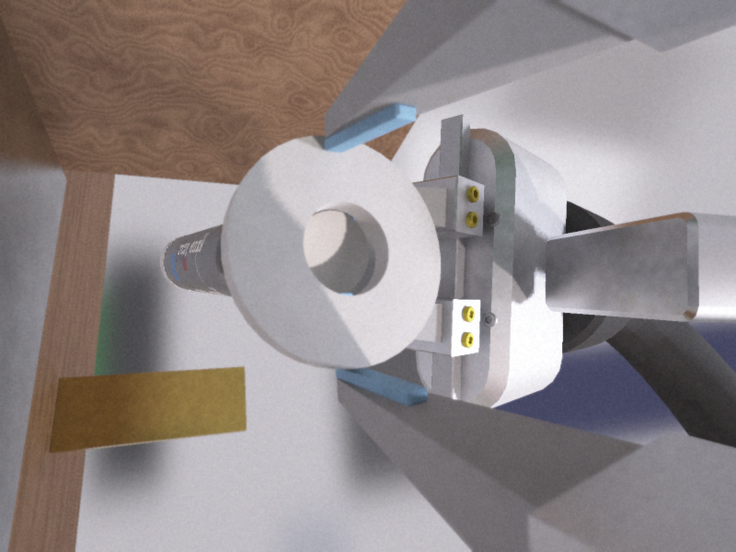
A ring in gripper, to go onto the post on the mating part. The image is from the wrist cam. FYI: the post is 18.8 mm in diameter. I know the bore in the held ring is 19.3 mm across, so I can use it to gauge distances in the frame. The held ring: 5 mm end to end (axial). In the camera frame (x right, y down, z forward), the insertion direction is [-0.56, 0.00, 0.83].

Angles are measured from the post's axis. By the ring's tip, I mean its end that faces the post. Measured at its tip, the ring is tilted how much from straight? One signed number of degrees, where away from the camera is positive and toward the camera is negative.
+2°

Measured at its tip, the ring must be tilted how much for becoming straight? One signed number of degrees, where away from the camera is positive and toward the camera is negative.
-2°

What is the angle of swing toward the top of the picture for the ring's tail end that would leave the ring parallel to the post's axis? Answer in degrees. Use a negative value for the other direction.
-10

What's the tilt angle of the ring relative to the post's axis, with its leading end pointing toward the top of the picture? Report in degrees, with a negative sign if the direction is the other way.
-10

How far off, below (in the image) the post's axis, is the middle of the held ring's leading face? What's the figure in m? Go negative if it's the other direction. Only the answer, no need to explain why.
0.0002

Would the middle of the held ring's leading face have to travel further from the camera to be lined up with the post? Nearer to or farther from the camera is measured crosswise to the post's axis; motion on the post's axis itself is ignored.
yes

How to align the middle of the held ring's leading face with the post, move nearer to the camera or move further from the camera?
further
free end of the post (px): (333, 252)
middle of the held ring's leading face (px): (336, 253)
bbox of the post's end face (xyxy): [295, 210, 368, 294]
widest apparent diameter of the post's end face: 84 px
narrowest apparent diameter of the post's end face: 73 px
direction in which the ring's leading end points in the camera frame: [-0.50, 0.17, 0.85]
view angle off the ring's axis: 30 deg
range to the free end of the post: 9.7 cm
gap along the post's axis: 0.0045 m
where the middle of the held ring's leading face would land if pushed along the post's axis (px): (326, 254)
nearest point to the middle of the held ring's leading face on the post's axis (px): (344, 251)
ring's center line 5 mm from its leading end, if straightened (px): (348, 252)
